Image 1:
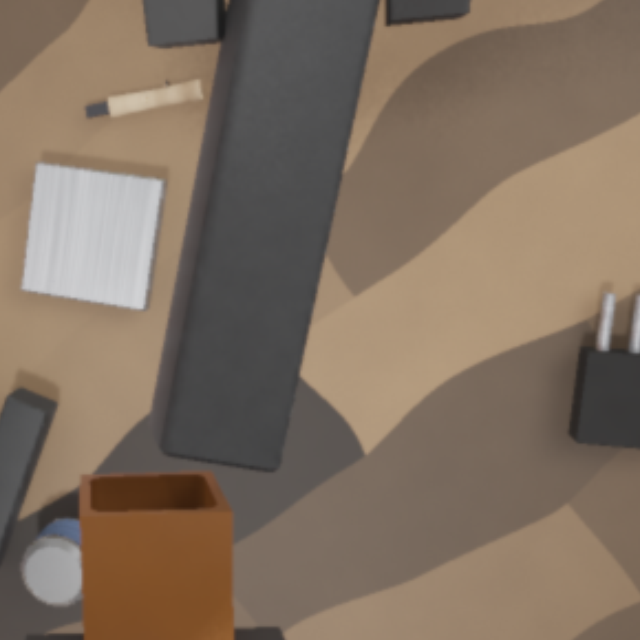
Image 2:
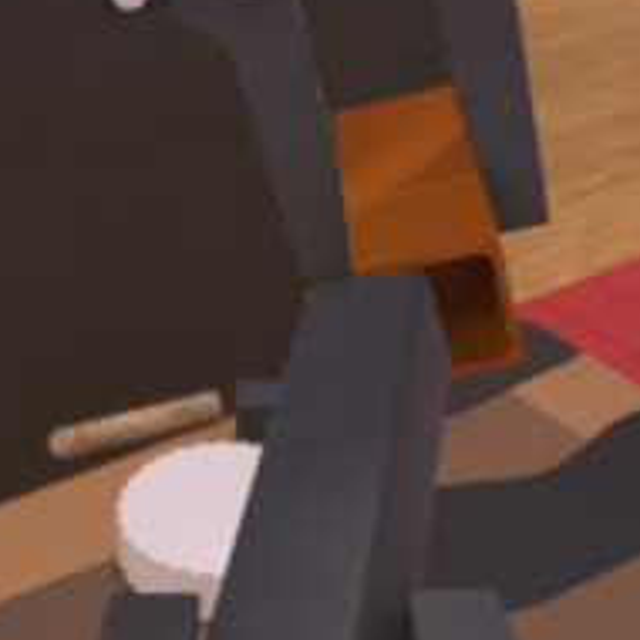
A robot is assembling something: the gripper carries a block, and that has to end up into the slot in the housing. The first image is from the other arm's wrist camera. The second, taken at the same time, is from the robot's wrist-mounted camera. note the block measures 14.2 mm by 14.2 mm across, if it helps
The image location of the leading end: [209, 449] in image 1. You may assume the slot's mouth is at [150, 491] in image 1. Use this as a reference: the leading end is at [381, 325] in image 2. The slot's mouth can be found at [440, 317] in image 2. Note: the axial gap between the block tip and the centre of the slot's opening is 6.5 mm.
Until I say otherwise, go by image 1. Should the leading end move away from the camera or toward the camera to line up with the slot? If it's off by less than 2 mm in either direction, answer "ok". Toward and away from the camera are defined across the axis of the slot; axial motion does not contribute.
Away
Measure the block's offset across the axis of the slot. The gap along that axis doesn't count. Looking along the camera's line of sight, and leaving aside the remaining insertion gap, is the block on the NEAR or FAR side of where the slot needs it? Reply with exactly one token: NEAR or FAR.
NEAR
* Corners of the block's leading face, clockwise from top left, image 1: [151, 427], [250, 443], [274, 473], [163, 455]
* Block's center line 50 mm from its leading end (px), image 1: [295, 25]
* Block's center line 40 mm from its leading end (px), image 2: [329, 565]
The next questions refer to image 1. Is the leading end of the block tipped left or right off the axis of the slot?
Left
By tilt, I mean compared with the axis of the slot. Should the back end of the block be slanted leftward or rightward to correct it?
It should be slanted leftward.
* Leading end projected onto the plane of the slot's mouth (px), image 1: [210, 501]
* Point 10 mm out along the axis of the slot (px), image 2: [451, 363]
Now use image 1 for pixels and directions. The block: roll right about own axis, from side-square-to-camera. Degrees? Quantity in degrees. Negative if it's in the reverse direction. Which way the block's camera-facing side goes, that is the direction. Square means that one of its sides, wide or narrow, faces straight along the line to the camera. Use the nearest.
13
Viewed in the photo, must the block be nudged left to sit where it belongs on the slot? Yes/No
Yes
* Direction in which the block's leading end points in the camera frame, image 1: [-0.17, 0.97, 0.16]
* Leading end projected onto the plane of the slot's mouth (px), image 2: [376, 296]
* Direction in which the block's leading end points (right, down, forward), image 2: [0.21, -0.47, 0.86]
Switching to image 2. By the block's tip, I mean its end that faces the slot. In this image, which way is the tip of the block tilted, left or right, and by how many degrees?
Right, 12 degrees
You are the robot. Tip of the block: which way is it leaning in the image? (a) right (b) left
a
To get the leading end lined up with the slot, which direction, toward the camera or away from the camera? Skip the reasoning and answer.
Away
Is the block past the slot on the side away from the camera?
No
